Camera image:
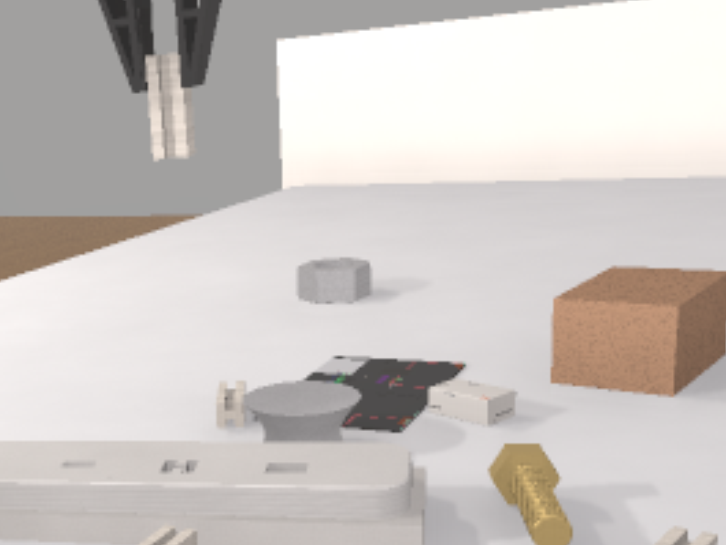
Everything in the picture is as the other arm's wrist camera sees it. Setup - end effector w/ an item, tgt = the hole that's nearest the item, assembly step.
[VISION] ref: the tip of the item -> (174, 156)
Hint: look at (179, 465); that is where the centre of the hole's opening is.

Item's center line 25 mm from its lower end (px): (167, 61)
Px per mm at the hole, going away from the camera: 1.2
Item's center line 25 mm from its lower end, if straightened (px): (167, 61)
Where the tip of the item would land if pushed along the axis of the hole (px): (196, 458)
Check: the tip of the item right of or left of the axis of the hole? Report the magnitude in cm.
Right, 0.49 cm
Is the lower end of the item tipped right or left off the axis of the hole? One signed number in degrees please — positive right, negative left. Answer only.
0
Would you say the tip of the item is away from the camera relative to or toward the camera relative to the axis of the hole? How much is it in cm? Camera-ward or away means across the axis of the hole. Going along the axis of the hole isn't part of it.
Hard to tell from this view: probably between 0.20 cm away and 1.20 cm away. A closer look or another angle would help.
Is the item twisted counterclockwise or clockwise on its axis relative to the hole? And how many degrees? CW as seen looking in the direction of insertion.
Hard to tell from this view: probably between 8° clockwise and 29° counterclockwise. A closer look or another angle would help.
